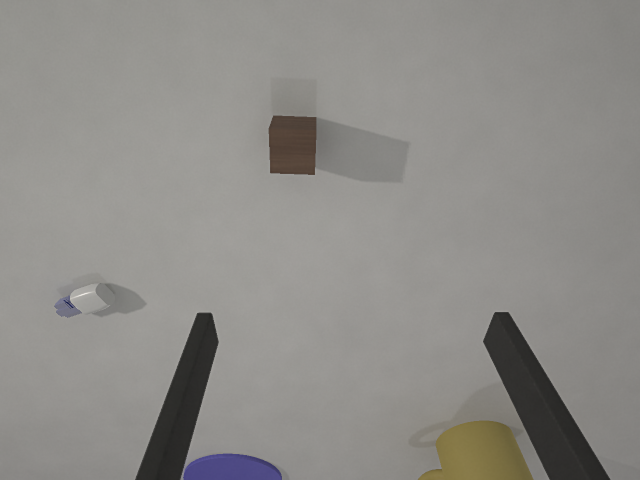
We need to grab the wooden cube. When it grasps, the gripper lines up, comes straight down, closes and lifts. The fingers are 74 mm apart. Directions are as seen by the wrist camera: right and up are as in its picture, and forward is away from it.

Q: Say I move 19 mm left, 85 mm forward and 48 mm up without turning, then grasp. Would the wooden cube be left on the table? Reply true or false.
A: true

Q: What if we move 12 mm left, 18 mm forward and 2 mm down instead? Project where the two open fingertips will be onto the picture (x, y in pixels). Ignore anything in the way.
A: (194, 320) and (425, 319)

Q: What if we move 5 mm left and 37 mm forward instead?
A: (231, 303) and (427, 302)
